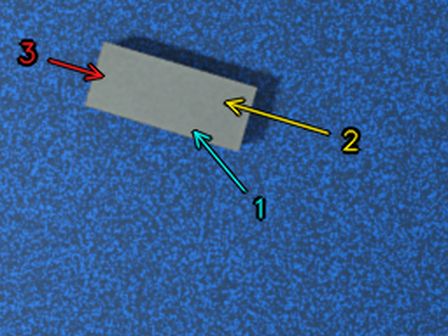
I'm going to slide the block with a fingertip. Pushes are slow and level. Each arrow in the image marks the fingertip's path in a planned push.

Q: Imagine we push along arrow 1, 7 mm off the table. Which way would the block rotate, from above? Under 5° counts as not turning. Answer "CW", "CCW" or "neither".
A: CCW
